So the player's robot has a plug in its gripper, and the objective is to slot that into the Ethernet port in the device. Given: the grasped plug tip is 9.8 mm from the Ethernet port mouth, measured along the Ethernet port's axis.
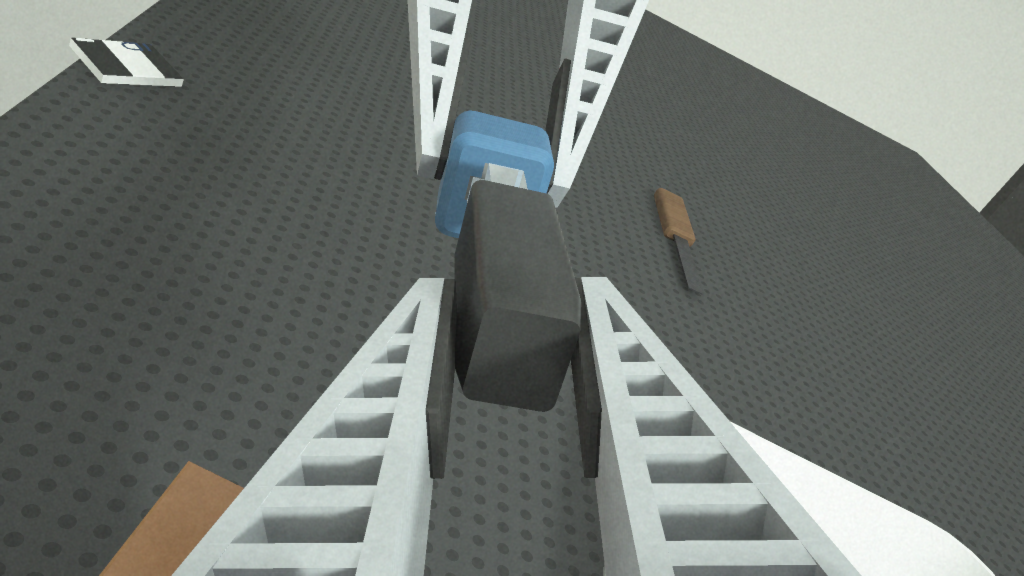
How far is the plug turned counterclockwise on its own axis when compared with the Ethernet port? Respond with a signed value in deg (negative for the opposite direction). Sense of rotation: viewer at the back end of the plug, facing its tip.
0

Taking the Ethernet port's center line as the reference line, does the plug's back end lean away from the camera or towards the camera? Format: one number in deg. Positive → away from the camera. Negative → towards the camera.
0

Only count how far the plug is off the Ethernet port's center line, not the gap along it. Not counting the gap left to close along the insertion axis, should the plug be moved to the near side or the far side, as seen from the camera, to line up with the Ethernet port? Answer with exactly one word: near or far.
far

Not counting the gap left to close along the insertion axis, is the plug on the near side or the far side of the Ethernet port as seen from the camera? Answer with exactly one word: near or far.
near

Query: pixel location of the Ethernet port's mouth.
[494, 193]

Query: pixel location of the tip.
[498, 194]

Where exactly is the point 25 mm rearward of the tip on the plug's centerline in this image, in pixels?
[506, 254]

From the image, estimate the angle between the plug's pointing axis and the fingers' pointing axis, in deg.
4

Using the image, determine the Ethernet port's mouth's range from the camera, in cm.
16.6 cm

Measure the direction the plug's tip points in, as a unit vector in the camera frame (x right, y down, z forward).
[-0.06, -0.48, 0.87]

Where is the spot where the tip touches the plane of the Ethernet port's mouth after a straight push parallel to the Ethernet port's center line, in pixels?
[497, 175]
